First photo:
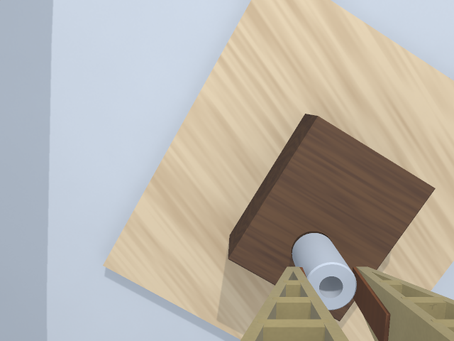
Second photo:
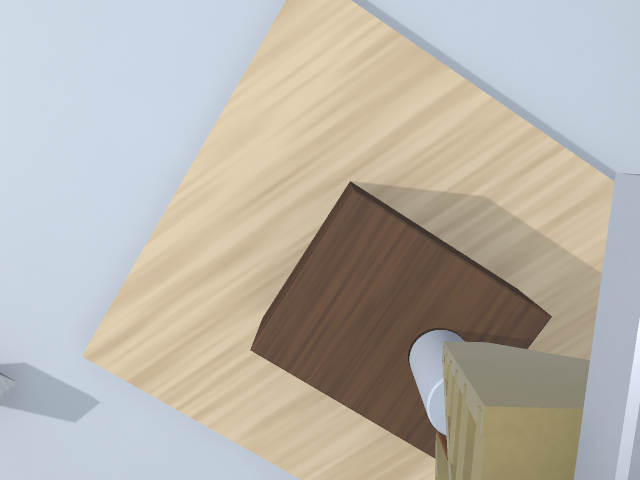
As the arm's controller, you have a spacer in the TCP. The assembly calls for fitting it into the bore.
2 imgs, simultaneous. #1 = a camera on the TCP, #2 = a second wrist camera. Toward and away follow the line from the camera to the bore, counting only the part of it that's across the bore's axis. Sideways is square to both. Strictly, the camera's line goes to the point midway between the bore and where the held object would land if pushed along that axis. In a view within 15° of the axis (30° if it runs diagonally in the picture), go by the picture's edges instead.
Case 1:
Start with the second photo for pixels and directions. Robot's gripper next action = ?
It's lined up and straight, so slide it straight in.
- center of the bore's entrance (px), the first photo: (312, 251)
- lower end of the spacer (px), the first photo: (313, 253)
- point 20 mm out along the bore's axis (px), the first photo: (325, 277)
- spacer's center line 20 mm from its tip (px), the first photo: (327, 280)
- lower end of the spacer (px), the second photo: (439, 358)
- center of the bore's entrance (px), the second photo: (438, 356)
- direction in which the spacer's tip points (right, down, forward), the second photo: [0.00, -0.20, 0.98]
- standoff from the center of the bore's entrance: 1.3 mm
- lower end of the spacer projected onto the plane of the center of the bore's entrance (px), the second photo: (438, 356)
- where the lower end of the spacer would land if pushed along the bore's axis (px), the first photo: (312, 251)
